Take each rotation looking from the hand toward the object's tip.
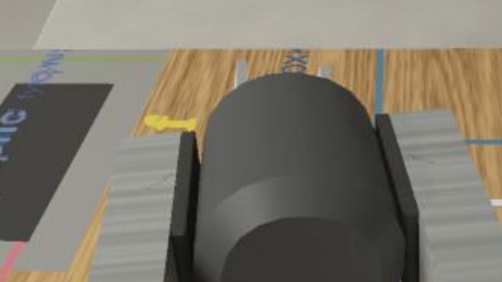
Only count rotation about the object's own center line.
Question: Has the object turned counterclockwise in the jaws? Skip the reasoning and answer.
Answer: no
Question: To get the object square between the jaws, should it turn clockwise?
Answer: no
